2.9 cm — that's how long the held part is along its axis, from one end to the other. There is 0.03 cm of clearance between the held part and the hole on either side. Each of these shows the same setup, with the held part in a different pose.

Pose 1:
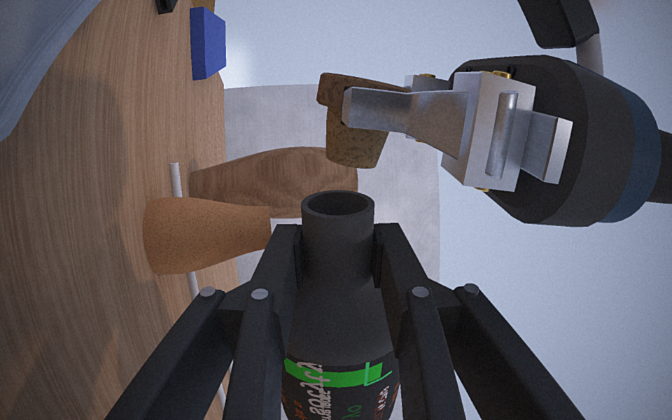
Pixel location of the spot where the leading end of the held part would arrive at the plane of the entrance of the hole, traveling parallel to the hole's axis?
[350, 202]
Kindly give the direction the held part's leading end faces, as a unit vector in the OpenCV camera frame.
[-0.18, 0.90, 0.39]

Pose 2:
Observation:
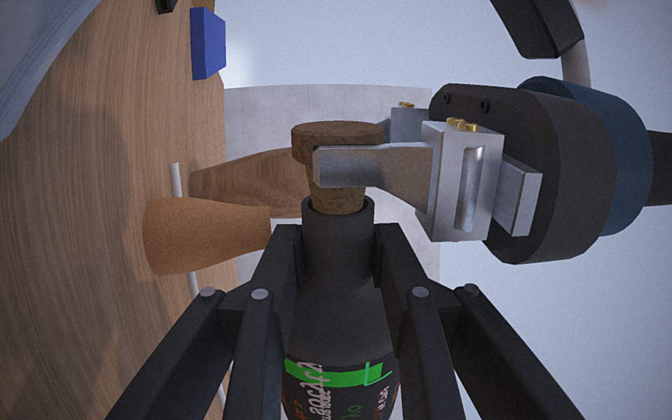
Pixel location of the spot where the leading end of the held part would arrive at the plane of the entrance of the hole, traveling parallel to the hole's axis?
[337, 205]
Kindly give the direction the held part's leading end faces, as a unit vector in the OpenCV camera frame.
[0.01, 0.92, 0.40]

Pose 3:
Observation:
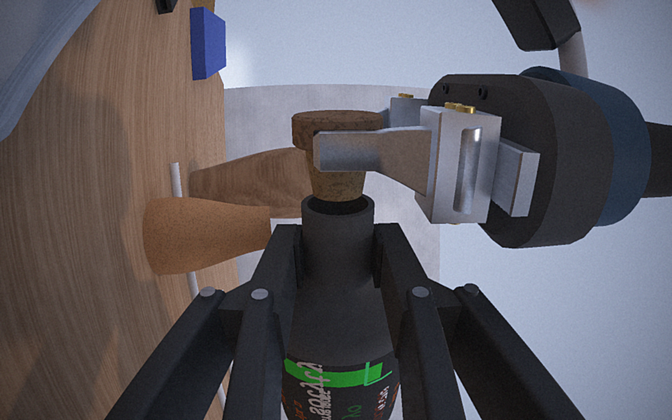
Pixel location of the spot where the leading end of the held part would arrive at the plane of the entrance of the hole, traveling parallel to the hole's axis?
[337, 202]
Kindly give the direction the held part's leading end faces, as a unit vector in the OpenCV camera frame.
[0.01, 0.92, 0.40]

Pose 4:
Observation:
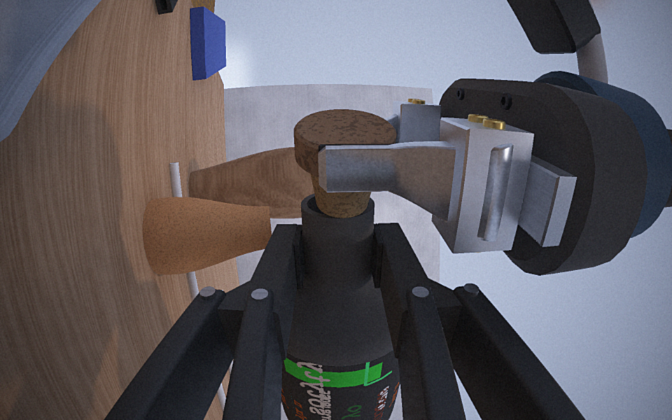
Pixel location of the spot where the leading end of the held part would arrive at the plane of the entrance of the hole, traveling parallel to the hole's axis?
[342, 208]
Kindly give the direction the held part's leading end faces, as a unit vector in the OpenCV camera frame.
[-0.02, 0.77, 0.63]

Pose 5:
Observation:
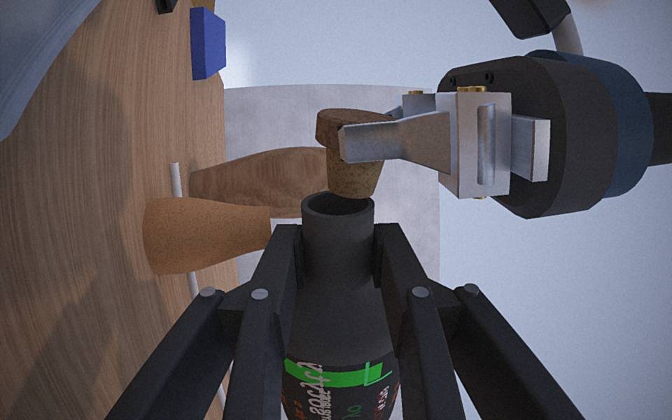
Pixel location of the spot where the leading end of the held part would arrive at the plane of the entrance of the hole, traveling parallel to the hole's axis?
[350, 196]
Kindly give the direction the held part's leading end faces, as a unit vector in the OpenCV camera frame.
[-0.11, 0.88, 0.46]

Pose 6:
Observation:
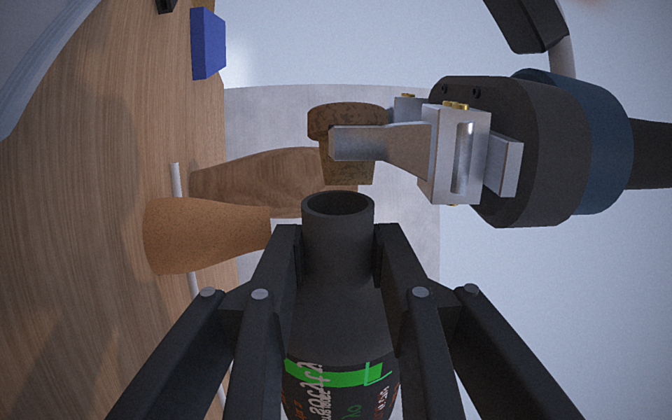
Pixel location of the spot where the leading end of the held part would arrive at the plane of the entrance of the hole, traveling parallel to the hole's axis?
[348, 196]
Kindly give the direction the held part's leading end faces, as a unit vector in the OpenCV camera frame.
[0.01, 1.00, 0.09]

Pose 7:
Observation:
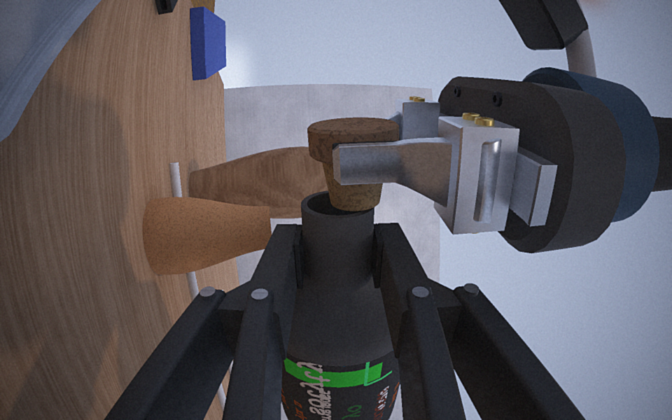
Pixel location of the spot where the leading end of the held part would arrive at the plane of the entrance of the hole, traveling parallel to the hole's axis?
[355, 202]
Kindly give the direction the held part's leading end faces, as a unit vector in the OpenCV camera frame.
[0.05, 0.91, 0.42]

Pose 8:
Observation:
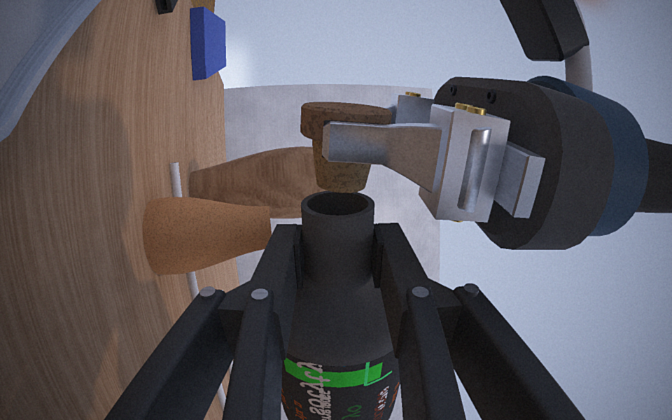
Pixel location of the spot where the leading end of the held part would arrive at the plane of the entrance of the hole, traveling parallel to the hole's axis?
[341, 200]
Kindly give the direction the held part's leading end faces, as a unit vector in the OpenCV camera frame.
[-0.06, 0.91, 0.41]
